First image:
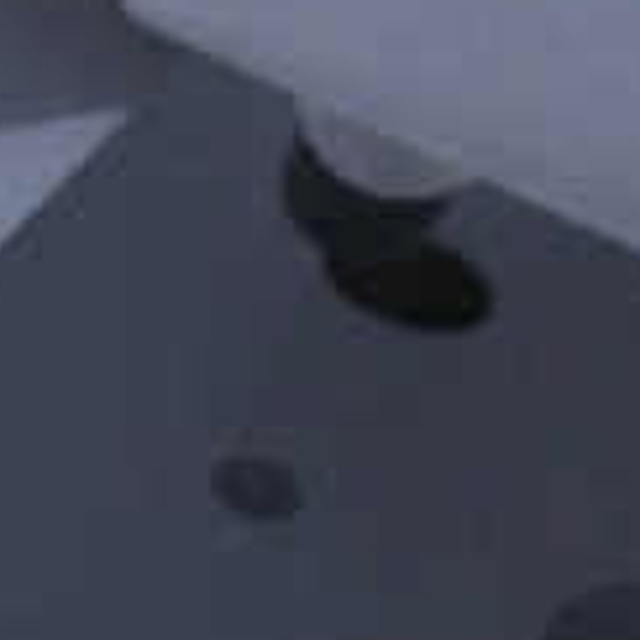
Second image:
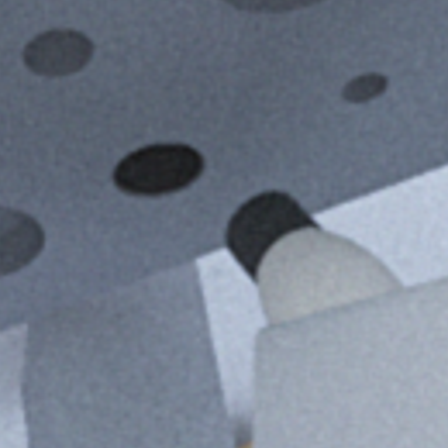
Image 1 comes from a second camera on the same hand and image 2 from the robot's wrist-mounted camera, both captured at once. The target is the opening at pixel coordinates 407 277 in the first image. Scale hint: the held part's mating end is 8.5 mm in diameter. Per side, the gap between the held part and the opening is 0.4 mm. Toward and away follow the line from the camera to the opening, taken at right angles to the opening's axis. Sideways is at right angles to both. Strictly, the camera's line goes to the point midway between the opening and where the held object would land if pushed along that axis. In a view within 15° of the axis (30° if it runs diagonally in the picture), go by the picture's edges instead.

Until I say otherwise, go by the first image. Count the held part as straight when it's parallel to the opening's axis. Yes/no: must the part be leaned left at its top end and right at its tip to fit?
yes
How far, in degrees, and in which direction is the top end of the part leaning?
5° to the right
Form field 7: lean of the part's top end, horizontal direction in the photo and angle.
Right, 5°
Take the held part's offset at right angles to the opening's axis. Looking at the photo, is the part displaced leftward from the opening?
Yes
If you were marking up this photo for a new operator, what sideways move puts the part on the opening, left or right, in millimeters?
Right, 3.6 mm
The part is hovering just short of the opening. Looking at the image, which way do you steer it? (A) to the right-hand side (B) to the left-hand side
A
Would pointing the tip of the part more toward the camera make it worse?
No
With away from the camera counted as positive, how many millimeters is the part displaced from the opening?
-8.2 mm
